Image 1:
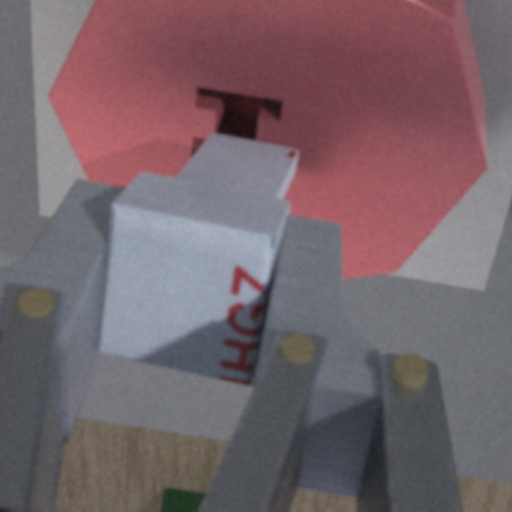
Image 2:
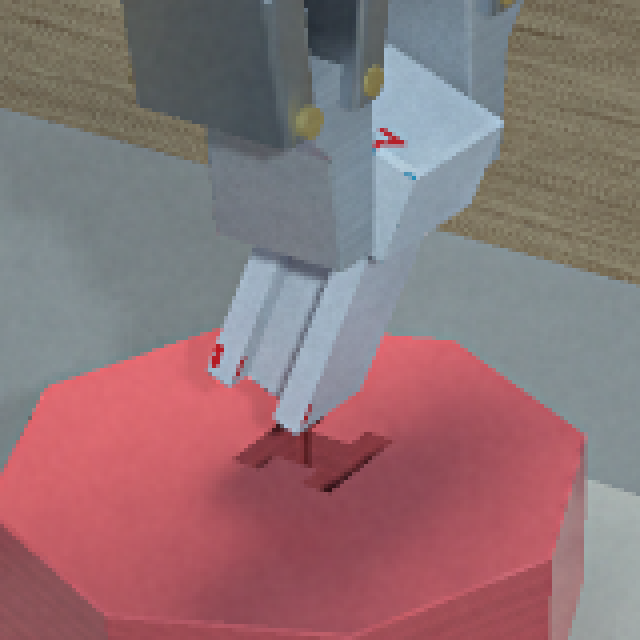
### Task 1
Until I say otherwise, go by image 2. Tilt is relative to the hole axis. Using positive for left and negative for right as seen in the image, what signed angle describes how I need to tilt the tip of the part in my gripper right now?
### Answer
-18°

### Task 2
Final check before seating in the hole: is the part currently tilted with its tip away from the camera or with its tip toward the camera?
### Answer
It is tilted with its tip 9° away from the camera.

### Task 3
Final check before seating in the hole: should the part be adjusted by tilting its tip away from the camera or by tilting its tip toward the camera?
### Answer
It should be adjusted by tilting its tip 9° toward the camera.

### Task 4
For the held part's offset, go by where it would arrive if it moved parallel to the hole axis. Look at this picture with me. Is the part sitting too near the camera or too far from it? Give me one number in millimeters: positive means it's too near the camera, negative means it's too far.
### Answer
+3.4 mm

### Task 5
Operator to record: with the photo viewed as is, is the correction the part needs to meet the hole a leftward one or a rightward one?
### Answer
Rightward
